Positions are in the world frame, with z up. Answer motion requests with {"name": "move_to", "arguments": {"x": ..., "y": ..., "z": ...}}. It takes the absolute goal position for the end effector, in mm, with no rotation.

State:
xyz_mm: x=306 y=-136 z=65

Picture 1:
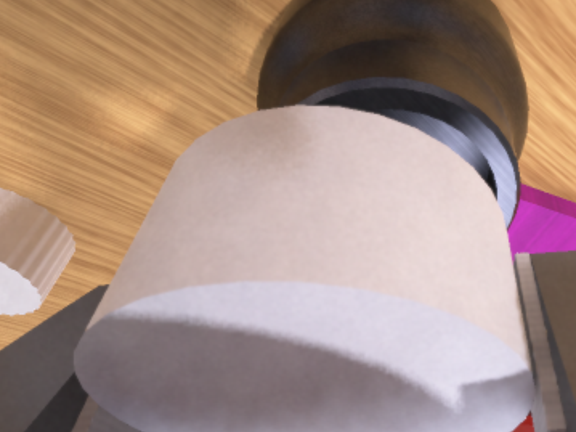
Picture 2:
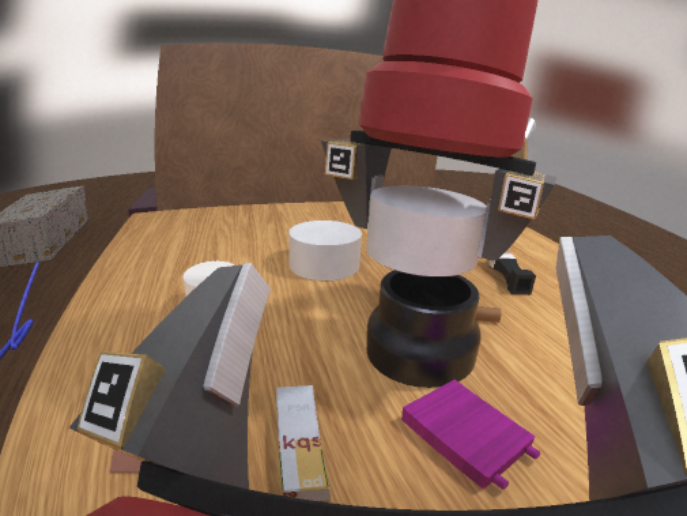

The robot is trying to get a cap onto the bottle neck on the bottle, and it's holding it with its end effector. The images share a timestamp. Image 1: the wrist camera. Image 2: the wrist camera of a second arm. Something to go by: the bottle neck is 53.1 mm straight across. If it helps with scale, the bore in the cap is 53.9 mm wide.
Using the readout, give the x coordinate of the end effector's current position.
306 mm

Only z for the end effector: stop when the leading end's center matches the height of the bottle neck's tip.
{"name": "move_to", "arguments": {"x": 306, "y": -136, "z": 49}}
